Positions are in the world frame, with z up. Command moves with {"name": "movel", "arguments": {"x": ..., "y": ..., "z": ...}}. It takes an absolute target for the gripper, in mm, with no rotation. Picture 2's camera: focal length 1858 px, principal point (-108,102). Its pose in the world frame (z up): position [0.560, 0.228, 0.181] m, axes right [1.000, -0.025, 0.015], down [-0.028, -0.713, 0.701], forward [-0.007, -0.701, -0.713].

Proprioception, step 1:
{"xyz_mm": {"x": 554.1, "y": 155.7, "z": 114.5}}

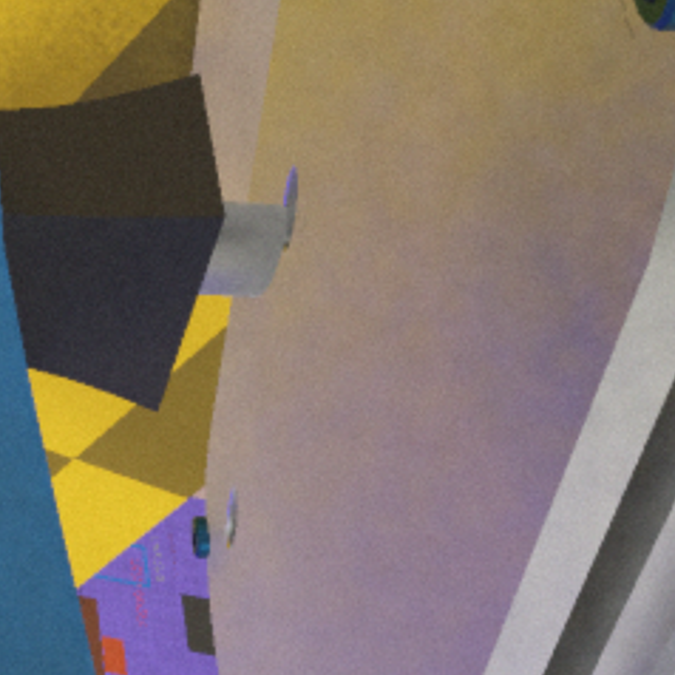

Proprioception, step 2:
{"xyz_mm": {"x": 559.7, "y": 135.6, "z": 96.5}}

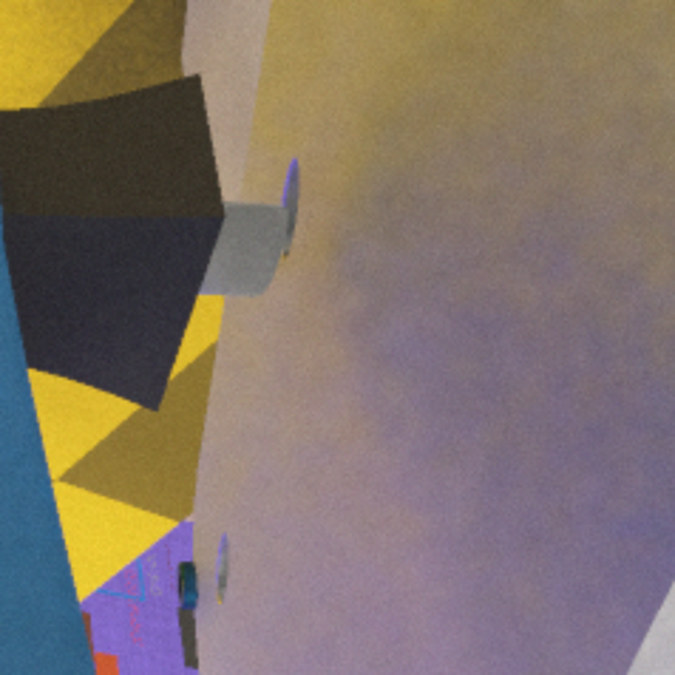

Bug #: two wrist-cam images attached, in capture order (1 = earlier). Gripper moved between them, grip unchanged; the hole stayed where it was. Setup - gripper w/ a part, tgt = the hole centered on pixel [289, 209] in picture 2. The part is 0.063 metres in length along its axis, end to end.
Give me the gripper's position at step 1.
{"x": 554.1, "y": 155.7, "z": 114.5}

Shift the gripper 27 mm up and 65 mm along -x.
{"name": "movel", "arguments": {"x": 494.7, "y": 135.6, "z": 123.5}}
